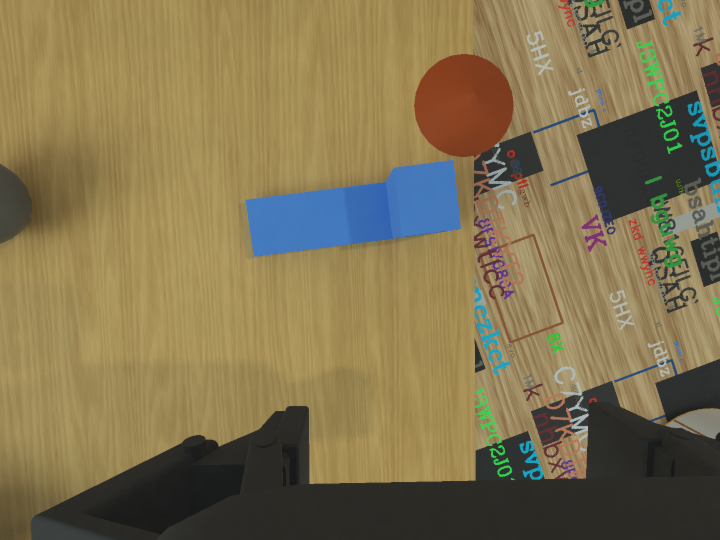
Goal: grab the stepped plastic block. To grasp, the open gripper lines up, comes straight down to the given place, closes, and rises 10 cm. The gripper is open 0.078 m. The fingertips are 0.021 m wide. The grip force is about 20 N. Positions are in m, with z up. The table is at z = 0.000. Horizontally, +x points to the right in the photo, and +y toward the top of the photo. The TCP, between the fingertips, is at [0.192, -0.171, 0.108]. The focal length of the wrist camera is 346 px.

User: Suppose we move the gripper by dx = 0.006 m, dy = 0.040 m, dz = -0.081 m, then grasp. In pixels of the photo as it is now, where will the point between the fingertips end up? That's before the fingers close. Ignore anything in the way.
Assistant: [417, 277]

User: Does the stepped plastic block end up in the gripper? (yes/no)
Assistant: no
